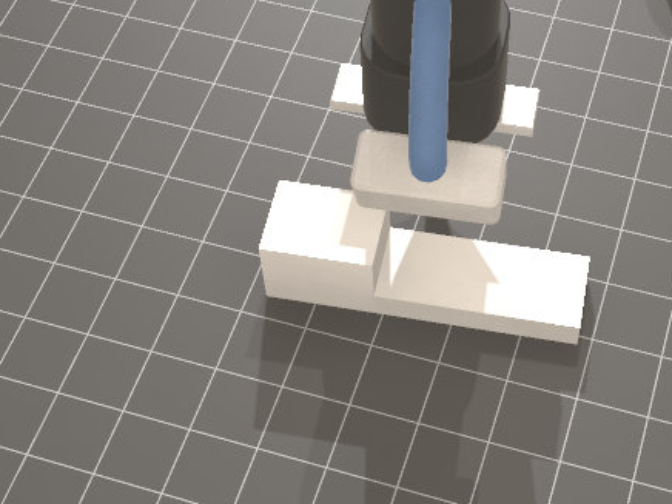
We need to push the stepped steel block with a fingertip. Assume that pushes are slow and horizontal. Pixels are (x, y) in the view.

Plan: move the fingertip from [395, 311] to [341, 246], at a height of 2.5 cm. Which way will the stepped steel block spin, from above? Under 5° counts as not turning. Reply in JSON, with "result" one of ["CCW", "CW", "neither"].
{"result": "CW"}
